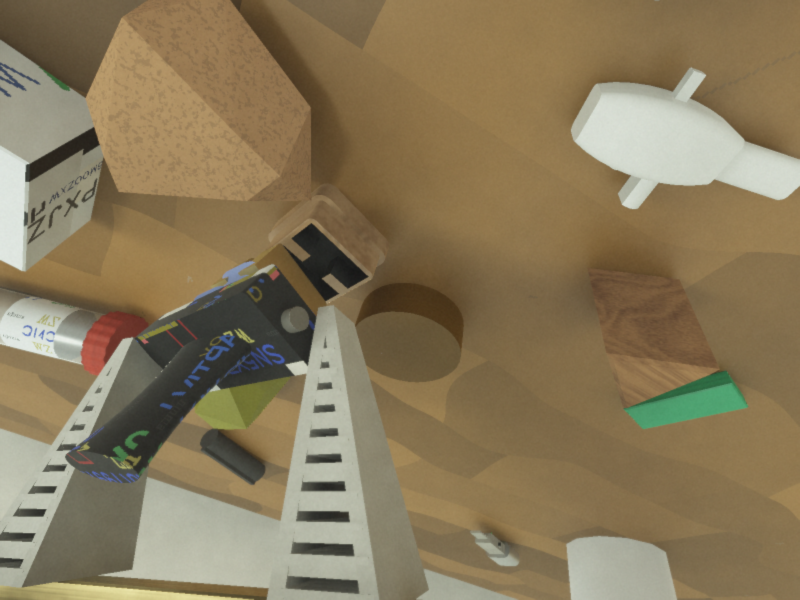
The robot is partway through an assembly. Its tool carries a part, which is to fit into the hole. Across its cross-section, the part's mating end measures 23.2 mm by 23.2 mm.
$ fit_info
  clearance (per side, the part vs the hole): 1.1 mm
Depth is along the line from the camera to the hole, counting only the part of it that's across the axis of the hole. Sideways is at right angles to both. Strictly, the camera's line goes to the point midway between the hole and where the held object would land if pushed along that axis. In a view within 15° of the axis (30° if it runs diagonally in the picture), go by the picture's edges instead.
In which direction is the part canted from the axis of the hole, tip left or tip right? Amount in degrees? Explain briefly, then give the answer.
Tip at (282, 283)
50 mm back along its center line: (158, 407)
If it were straight, that would be at (200, 427)
The difference has a component of 47.3 px left
At about 4.64 px/mm, that's 47.3 / 4.64 = 10.2 mm
Its back end leans asin(10.2 / 50) = 12° that way, so its tip points right
Final answer: right, 12°
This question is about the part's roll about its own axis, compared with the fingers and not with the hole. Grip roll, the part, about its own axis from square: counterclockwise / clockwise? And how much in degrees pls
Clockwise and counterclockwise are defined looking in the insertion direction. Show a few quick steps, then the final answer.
Across its tip, its midline runs from (259, 254) to (303, 309)
Square in the fingers, that would run from (265, 253) to (297, 310)
So it's rolled about 15° counterclockwise
Final answer: counterclockwise, 15°
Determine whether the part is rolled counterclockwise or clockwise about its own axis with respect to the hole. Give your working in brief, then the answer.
Across its tip, its midline runs from (259, 254) to (303, 309)
Matched to the hole, that would run from (257, 256) to (305, 308)
So it's rolled about 7° clockwise
Final answer: clockwise
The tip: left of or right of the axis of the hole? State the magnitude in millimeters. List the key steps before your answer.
Tip at (282, 283), hole at (316, 267)
Gap along the axis ≈ 10.8 mm
Pushed straight in, it lands at (294, 261)
Its miss has a component of 22.3 px left
Scale that way ≈ 3.08 px/mm
Offset = 22.3 / 3.08 = 7.2 mm
Final answer: left, 7.2 mm
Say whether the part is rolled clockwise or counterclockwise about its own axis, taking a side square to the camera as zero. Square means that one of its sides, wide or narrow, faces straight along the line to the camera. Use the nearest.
clockwise
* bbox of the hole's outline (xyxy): [269, 223, 363, 304]
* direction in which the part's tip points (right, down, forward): [0.35, -0.61, 0.71]
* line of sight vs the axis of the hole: 46°
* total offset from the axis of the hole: 7.6 mm
